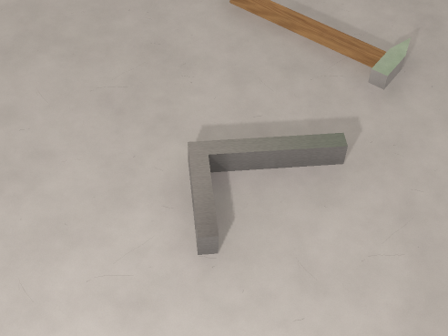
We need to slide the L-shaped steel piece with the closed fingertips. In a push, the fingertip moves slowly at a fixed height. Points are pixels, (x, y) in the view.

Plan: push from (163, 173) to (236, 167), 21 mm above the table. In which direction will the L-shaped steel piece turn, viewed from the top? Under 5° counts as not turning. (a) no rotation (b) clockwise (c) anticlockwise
a
